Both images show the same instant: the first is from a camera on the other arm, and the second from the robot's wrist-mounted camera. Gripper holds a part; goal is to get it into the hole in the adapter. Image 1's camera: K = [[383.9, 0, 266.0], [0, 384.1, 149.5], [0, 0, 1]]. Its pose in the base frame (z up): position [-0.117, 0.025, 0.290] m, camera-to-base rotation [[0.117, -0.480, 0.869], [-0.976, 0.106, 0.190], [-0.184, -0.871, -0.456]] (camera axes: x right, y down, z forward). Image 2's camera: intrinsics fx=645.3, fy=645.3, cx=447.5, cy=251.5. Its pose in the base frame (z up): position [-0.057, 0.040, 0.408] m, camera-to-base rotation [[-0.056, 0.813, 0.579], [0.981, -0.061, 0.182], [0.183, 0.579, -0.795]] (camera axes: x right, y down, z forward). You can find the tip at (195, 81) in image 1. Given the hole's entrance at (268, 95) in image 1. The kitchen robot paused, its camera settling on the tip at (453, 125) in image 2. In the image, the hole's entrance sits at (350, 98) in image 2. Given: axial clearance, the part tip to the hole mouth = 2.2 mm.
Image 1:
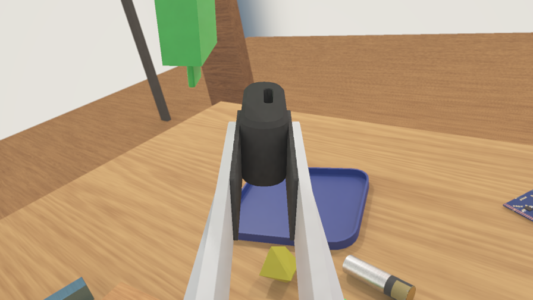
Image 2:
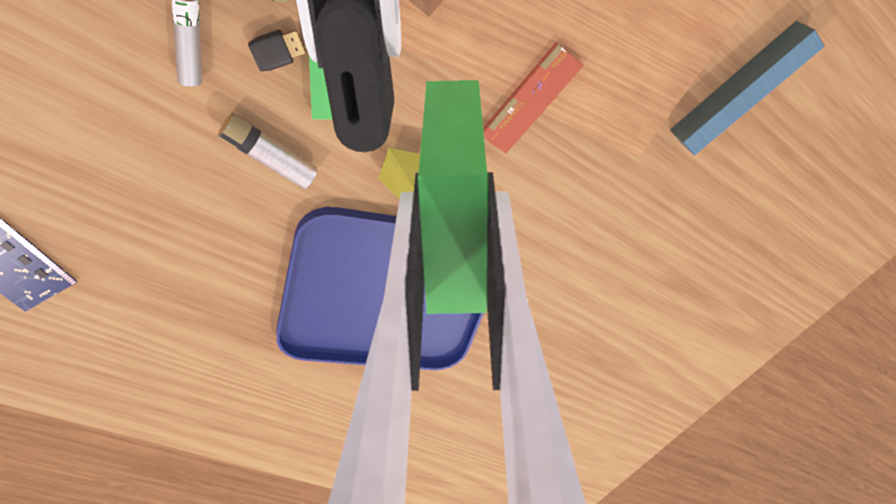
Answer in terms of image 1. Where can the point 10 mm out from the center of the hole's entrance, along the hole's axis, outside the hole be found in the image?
(268, 67)
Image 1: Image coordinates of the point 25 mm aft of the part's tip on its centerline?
(188, 10)
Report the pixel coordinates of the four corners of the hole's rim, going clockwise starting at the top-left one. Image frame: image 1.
(263, 88), (272, 88), (273, 102), (263, 102)
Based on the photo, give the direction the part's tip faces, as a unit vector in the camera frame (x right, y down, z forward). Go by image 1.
[0.00, 0.88, 0.48]
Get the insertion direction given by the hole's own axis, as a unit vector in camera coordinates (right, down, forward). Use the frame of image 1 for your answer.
[0.00, 0.88, 0.48]
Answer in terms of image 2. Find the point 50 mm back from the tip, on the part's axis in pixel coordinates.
(454, 230)
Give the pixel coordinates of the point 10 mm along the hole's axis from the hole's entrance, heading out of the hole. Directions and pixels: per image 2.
(345, 114)
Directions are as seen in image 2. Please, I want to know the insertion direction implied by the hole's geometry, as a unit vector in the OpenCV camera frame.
[0.00, -0.59, 0.81]
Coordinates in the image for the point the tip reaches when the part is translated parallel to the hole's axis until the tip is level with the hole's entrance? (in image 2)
(453, 121)
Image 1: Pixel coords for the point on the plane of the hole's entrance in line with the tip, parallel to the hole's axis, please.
(195, 87)
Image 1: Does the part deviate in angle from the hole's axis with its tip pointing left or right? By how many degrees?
0°
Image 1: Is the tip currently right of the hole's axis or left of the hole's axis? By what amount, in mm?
left, 26.0 mm
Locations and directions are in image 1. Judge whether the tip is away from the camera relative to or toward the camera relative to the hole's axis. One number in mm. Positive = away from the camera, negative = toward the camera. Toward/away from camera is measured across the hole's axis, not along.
10.7
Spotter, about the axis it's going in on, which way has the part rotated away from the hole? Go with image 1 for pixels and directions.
Clockwise
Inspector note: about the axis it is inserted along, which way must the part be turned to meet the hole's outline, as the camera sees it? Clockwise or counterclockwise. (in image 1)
counterclockwise
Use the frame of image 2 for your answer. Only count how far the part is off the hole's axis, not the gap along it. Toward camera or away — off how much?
1.5 mm away from the camera.
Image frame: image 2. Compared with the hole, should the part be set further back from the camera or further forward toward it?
Further forward
